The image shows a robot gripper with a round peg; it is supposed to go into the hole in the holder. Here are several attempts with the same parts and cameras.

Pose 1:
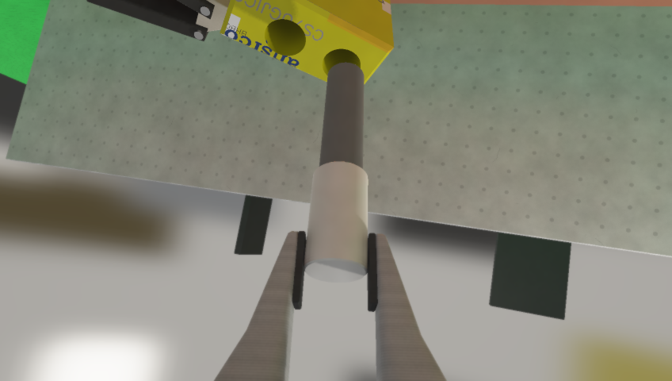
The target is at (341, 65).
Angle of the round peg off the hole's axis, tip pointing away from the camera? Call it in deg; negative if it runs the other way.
0
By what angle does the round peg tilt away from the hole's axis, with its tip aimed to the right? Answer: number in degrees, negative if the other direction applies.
1
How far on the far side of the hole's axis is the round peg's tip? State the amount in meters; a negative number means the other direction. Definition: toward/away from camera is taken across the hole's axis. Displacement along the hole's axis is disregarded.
-0.0095
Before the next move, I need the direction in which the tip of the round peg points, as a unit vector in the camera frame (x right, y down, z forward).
[0.05, -0.84, 0.54]

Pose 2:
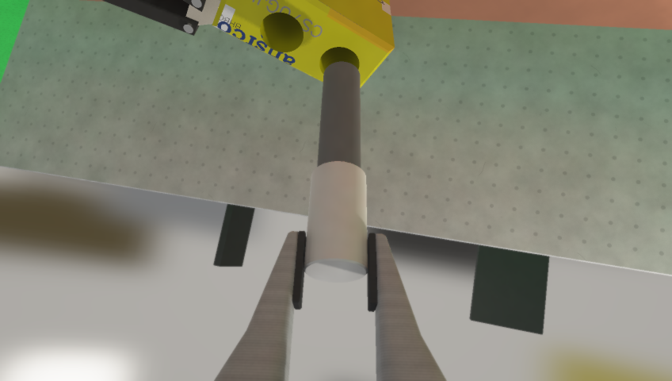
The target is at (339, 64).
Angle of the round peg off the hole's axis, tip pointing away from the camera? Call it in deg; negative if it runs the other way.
-2
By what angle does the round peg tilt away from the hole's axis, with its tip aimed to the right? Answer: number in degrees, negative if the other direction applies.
1
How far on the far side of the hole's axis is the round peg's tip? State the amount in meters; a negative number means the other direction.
-0.0044
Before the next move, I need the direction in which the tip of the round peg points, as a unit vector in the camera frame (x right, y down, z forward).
[0.03, -0.84, 0.53]

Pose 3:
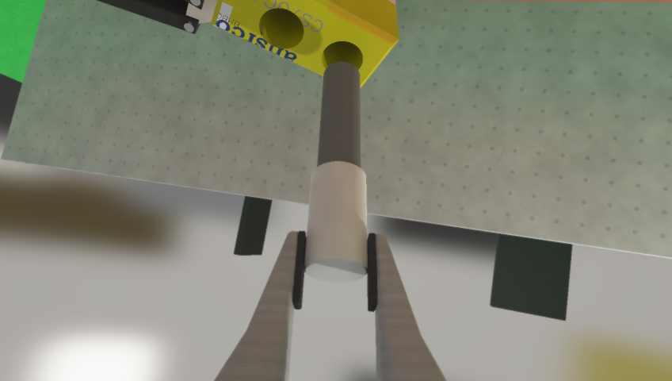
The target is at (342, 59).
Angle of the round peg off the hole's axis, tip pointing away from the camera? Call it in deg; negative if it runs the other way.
0
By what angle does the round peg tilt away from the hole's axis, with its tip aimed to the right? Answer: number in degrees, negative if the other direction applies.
0
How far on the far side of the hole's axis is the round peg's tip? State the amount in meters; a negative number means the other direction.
0.0000
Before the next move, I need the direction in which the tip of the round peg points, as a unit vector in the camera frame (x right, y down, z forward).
[0.03, -0.84, 0.53]

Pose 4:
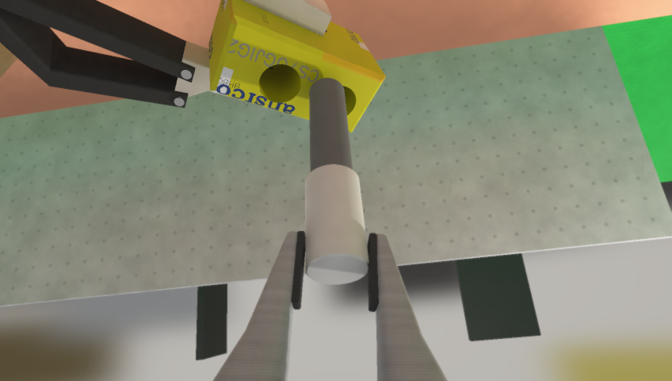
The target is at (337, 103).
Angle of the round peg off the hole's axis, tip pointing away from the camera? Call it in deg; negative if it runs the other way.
-1
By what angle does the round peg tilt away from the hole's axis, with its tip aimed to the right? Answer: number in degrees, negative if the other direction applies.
12
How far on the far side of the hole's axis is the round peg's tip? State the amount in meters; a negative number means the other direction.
-0.0103
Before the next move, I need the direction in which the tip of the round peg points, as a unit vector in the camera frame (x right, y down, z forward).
[-0.06, -0.78, 0.62]

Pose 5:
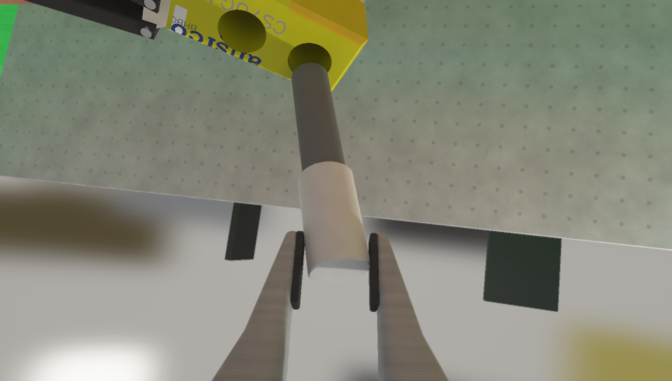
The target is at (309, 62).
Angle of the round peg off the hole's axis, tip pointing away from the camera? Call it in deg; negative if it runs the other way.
1
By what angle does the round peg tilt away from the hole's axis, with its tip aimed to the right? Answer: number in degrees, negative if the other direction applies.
-7
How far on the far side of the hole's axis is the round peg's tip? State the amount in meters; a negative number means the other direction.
0.0053
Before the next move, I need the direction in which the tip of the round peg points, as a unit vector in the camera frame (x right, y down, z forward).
[-0.15, -0.84, 0.53]

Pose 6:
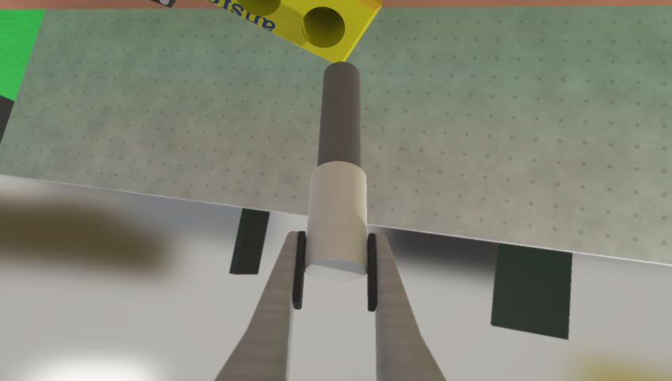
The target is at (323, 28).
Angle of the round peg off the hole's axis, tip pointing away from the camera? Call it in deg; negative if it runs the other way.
-3
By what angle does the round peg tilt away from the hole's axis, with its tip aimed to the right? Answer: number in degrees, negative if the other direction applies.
0
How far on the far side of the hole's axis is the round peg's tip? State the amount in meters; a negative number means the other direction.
0.0127
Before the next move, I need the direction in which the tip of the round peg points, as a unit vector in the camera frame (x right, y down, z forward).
[0.03, -0.84, 0.53]

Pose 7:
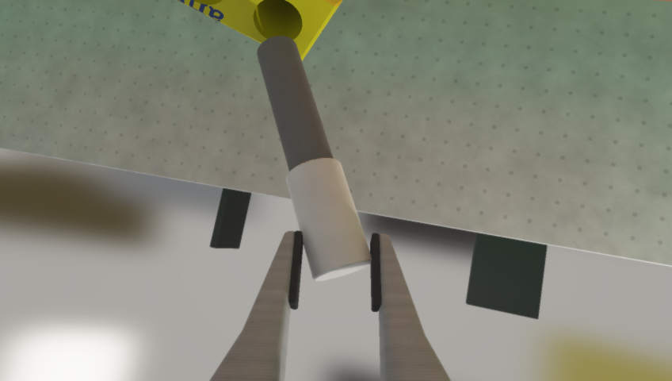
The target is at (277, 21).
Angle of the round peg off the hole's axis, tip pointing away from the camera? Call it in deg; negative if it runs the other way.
-6
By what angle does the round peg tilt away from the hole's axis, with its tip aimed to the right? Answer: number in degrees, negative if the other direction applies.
-21
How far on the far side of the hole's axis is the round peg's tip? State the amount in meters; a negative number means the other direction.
0.0072
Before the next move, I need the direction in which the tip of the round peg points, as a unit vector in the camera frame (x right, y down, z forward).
[-0.29, -0.90, 0.32]

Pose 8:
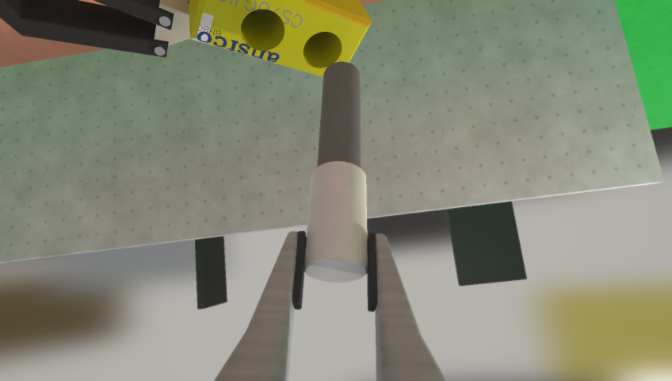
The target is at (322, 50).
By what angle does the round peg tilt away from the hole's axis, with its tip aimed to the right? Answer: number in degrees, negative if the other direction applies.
17
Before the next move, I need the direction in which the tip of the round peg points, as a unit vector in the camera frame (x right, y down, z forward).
[0.03, -0.84, 0.53]
